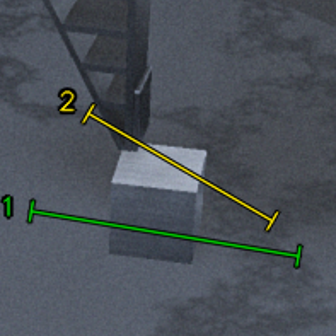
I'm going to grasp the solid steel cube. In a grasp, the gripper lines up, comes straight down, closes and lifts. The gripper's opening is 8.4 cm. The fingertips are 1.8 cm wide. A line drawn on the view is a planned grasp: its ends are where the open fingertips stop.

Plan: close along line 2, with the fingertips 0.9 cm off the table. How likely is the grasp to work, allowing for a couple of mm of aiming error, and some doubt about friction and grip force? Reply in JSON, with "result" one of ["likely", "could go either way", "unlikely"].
{"result": "unlikely"}
